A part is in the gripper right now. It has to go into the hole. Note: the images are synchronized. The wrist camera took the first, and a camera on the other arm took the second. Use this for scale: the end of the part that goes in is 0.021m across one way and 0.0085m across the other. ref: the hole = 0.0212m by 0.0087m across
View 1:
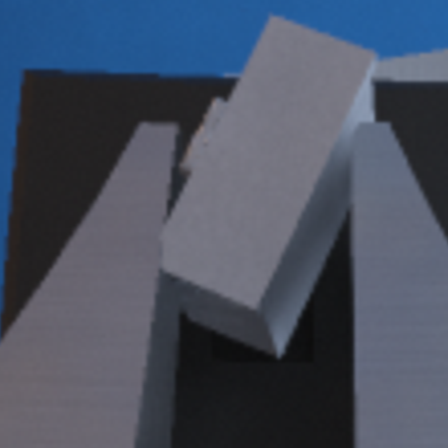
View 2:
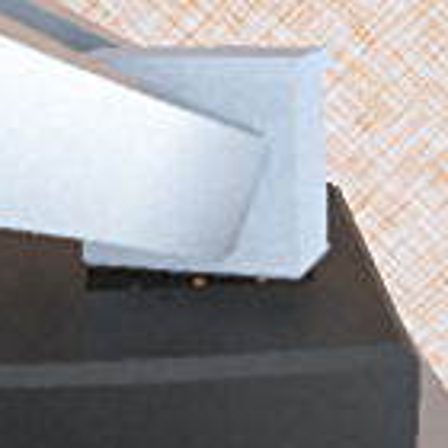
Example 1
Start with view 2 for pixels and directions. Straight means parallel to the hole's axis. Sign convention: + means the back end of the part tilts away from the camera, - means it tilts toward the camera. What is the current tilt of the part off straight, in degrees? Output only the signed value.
+7

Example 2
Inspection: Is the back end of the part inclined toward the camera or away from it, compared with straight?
The back end is inclined 7° away from the camera.

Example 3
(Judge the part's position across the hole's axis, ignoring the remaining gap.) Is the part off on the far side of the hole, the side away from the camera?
No

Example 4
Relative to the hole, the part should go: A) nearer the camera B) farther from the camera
B

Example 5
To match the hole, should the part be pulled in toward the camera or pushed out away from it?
Pushed out

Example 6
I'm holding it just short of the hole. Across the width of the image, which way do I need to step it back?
To the left.

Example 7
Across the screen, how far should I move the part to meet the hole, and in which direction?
0.8 mm to the left
